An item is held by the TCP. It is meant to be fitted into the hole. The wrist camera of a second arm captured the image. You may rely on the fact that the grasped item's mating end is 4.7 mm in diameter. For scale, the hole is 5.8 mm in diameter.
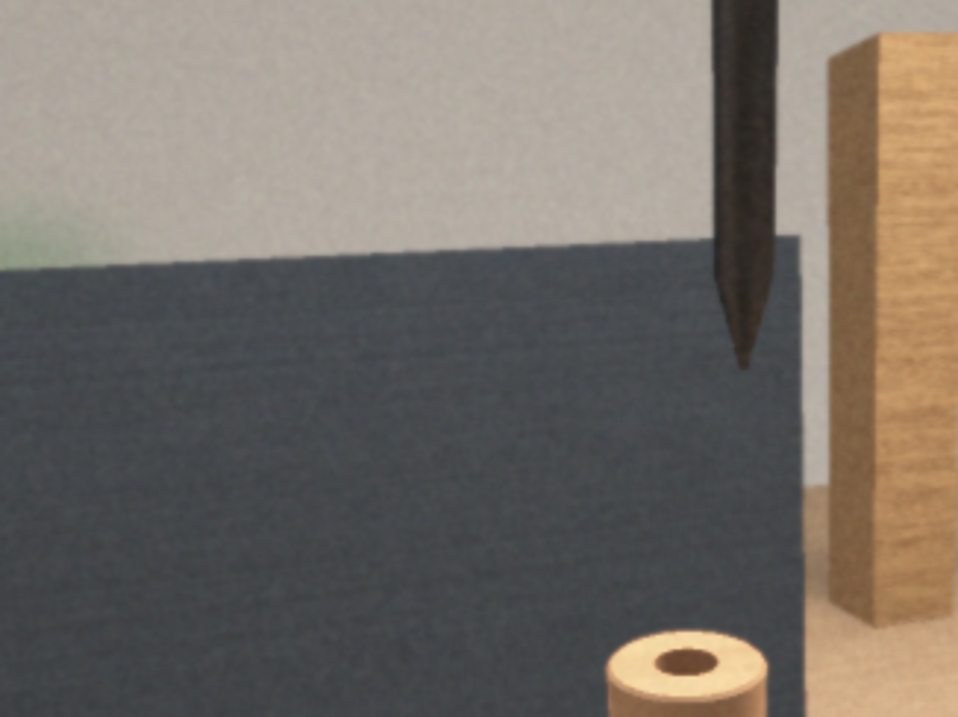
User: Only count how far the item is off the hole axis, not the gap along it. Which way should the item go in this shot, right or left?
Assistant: It should go left.
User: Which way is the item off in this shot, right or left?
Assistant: It's off to the right.
